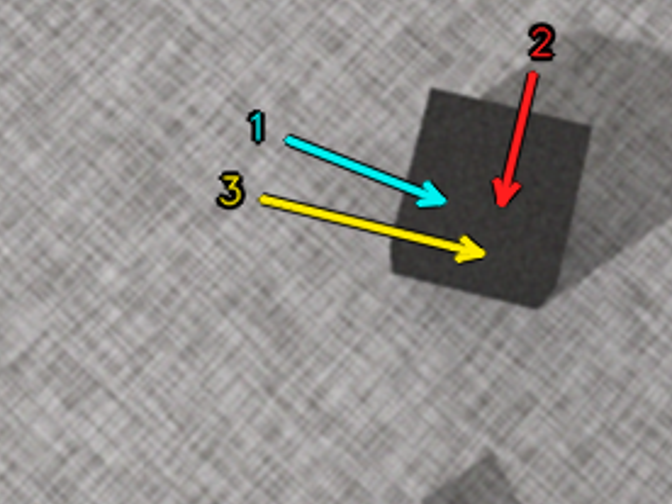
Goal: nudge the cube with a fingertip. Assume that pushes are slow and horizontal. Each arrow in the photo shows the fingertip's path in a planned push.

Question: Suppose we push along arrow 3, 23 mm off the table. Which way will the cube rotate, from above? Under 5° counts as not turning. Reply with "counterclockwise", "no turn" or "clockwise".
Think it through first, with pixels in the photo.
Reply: The push goes from [263, 199] to [480, 253].
In the photo, it goes mostly right.
The center of mass is at [486, 204].
The push's line passes below the center of mass.
Pushing right, below the center of mass, turns it counterclockwise.
Answer: counterclockwise
